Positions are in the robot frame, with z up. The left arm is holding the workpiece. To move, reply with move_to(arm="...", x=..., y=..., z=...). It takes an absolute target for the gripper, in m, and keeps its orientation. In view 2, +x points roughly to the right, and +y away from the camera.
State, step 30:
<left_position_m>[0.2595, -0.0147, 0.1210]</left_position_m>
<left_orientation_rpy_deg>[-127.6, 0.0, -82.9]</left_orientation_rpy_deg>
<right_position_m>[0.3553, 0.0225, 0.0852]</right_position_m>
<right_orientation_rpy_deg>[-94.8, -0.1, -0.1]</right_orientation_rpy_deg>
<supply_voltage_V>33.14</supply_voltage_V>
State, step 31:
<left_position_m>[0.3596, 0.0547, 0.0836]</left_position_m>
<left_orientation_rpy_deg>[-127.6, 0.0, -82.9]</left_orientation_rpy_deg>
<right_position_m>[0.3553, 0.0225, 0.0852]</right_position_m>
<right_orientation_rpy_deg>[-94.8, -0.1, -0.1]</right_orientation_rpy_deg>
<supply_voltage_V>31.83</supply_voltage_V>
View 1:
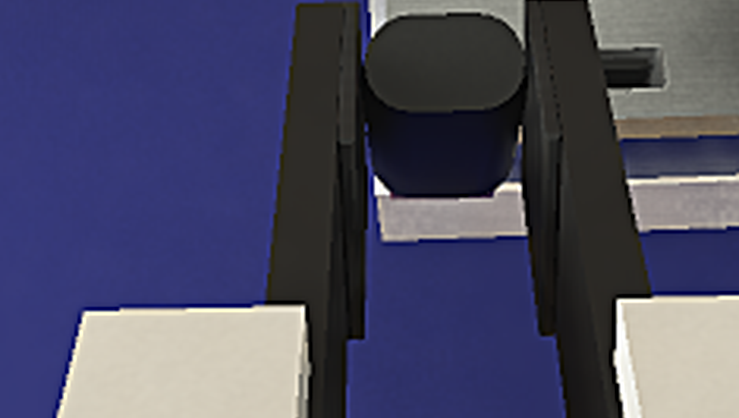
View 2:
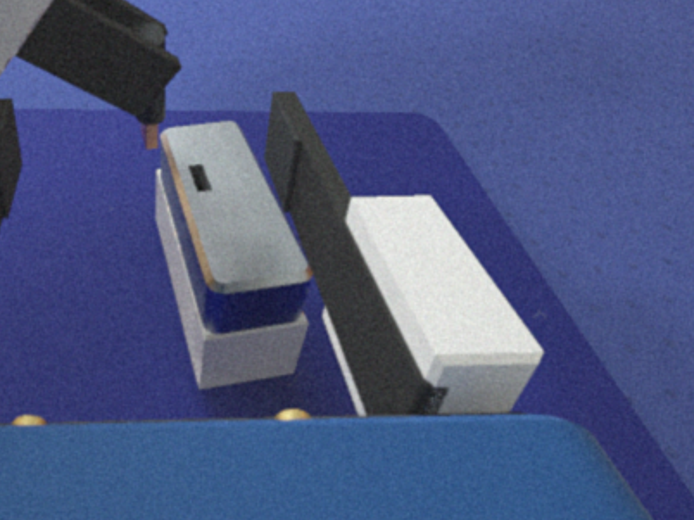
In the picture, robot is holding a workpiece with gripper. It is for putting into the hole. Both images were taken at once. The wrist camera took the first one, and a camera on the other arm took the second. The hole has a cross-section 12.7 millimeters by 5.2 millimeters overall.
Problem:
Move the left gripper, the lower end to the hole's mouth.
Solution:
move_to(arm="left", x=0.3757, y=0.0355, z=0.0824)
